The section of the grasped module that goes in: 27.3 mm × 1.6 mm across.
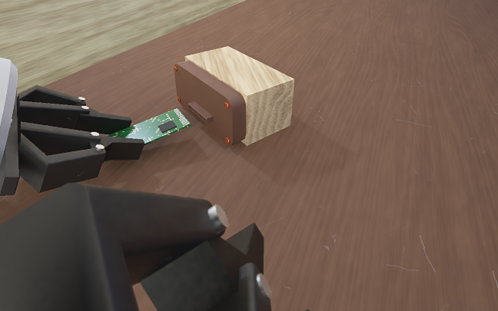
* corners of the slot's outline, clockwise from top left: (188, 105), (205, 119), (205, 121), (188, 107)
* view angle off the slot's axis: 67 deg
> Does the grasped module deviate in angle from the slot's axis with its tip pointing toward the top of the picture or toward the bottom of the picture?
up
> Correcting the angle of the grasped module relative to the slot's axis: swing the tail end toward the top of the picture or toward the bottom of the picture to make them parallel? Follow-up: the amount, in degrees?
up, 3 deg
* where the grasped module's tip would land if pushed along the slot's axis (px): (198, 111)
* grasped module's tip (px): (184, 116)
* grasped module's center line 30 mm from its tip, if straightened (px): (146, 129)
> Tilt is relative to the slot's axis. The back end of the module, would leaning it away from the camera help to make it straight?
No
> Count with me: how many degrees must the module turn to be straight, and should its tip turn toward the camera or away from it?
8 degrees, away from the camera.
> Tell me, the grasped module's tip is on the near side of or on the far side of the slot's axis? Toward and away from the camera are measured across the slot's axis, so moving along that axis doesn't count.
near side
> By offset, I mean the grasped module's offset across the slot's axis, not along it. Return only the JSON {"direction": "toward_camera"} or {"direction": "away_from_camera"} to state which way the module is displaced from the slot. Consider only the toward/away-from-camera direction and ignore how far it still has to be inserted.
{"direction": "toward_camera"}
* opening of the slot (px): (197, 113)
